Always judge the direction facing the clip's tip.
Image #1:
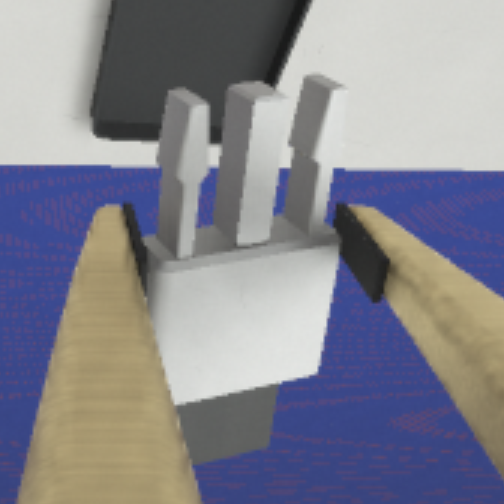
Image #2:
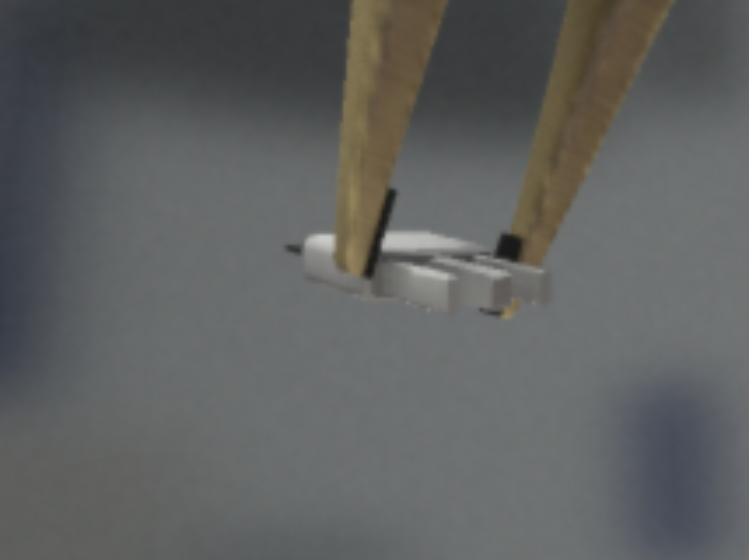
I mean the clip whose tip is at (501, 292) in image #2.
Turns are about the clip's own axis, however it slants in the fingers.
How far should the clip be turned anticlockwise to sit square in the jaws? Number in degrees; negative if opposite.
-18
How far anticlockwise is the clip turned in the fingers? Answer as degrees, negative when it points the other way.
+18
